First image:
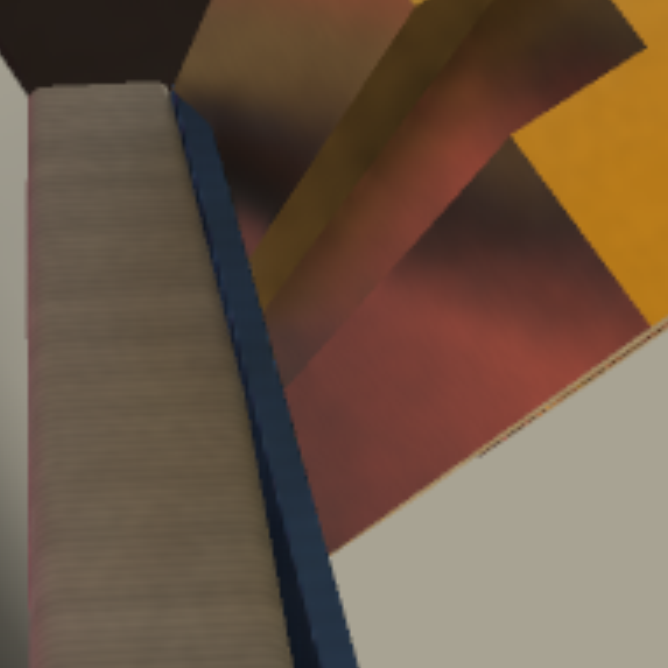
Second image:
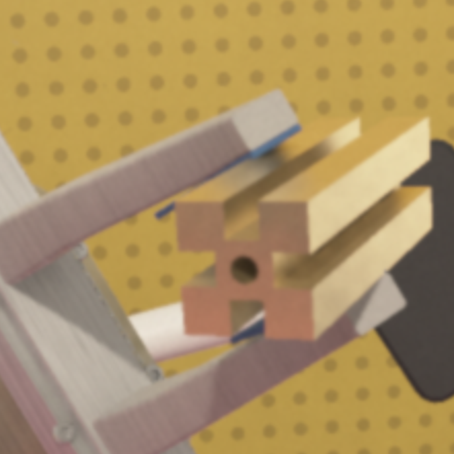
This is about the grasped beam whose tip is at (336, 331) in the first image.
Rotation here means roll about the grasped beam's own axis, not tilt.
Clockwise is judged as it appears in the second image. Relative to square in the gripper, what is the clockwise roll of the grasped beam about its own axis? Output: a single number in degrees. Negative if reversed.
29
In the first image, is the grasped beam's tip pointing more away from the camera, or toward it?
Away
